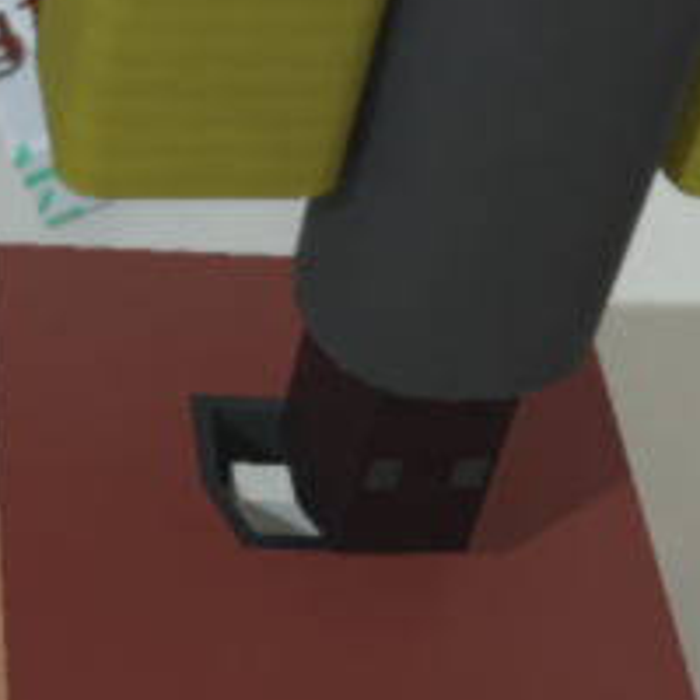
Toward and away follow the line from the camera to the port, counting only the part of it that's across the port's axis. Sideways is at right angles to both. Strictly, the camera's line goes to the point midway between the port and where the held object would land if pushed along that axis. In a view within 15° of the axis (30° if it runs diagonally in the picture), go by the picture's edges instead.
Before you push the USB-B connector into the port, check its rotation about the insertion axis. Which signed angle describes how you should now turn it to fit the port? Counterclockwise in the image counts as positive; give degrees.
-4°

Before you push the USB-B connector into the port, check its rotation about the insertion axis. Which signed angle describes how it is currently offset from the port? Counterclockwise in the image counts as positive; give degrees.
+4°

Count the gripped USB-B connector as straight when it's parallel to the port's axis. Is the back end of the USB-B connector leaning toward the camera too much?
Yes

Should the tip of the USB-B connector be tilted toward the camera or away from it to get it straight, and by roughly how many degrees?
Toward the camera, 2°

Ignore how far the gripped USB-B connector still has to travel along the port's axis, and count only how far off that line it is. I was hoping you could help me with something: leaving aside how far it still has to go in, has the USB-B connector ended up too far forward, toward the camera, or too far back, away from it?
forward

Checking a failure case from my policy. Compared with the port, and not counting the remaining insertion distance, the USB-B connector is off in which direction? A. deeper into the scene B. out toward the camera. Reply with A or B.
B

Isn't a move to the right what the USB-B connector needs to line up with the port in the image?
No

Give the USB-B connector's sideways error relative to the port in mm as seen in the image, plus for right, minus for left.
+3.3 mm

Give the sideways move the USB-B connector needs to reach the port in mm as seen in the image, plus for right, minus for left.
-3.3 mm
